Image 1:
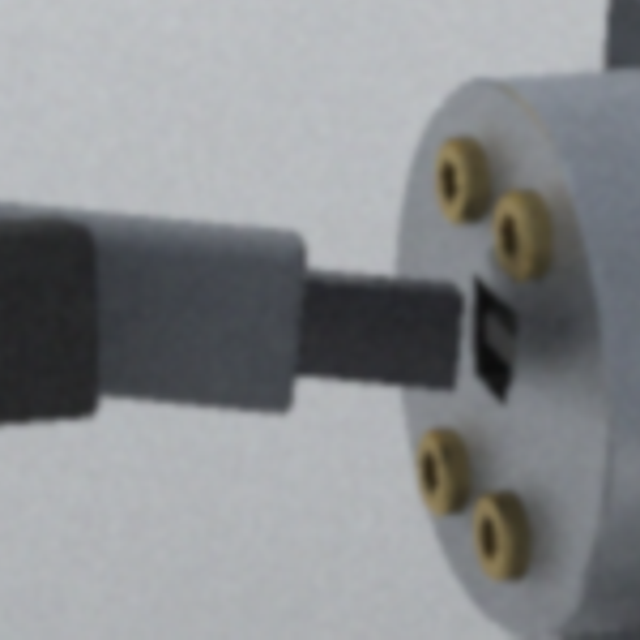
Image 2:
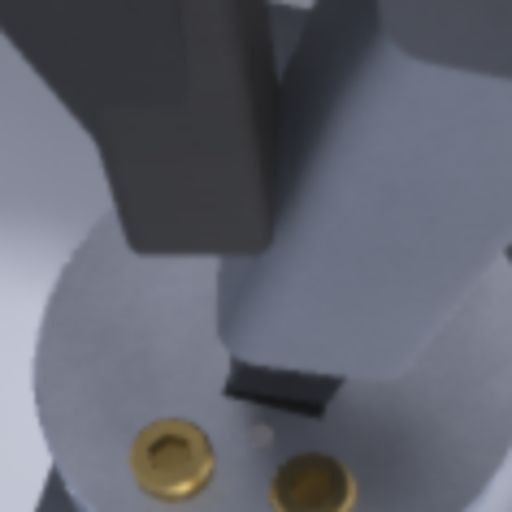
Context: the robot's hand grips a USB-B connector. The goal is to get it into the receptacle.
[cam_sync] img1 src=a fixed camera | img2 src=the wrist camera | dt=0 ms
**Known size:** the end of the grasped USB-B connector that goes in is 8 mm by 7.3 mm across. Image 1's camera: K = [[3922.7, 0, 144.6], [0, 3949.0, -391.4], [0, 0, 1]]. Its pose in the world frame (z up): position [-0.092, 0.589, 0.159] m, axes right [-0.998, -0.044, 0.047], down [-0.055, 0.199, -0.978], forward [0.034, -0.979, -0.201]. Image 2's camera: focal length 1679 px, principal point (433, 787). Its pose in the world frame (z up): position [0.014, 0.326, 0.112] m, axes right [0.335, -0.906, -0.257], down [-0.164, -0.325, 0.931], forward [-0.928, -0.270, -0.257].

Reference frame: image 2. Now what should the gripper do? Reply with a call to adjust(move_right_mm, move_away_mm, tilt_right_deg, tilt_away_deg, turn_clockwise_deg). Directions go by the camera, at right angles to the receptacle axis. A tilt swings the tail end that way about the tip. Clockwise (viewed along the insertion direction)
adjust(0.3, 0.6, -16, 11, 15)
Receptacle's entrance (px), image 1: (492, 343)
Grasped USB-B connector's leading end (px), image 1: (457, 338)
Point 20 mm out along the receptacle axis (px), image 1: (240, 363)
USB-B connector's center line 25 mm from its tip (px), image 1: (123, 304)
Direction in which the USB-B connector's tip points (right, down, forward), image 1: [1.00, 0.10, -0.01]
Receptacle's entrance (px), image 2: (285, 366)
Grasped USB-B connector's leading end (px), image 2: (279, 354)
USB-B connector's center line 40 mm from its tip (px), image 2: (435, 95)
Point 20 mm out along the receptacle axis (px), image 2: (260, 221)
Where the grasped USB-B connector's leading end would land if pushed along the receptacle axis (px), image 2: (282, 373)
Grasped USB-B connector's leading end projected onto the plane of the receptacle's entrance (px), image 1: (493, 335)

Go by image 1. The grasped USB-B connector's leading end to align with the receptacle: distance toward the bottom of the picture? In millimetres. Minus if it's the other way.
0.6
